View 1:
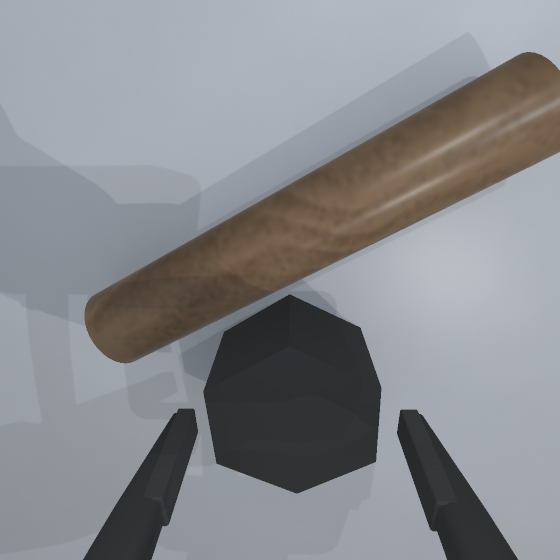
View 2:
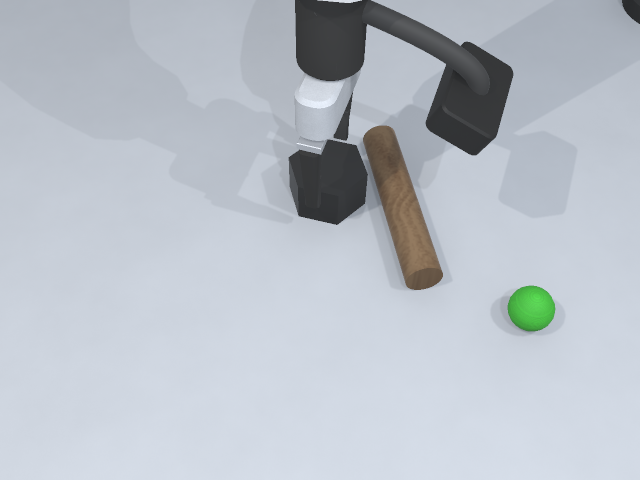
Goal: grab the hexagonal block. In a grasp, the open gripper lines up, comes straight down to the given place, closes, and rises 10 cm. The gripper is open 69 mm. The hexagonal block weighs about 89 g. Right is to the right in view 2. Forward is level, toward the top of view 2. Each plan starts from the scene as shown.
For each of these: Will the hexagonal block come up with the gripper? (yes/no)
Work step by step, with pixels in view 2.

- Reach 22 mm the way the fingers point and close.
Open fingertips: (314, 219) and (338, 158)
Their height above the table: 11 mm
Way in: clear.
The fingers overlap it by 25 mm from their tips.
Width at the pads: 55 mm
Once gripped, the pads press on it head-on.
Weight: about 89 g
Center of mass: (327, 180), 1 mm horizontally from the middle of where it's gripped
The pads can hold that.
Answer: yes

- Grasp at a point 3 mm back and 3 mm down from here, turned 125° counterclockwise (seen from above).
Open fingertips: (285, 184) and (368, 165)
Their height above the table: 29 mm
Way in: clear.
The fingers overlap it by 7 mm from their tips.
Width at the pads: 56 mm
Once gripped, the pads press on it head-on.
Weight: about 89 g
Center of mass: (327, 180), 3 mm horizontally from the middle of where it's gripped
The pads can hold that.
Answer: yes

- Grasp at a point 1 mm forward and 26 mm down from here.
Open fingertips: (314, 221) and (339, 160)
Their height above the table: 6 mm
Way in: clear.
The fingers overlap it by 30 mm from their tips.
Width at the pads: 55 mm
Once gripped, the pads press on it head-on.
Weight: about 89 g
Center of mass: (327, 180), 1 mm horizontally from the middle of where it's gripped
The pads can hold that.
Answer: yes
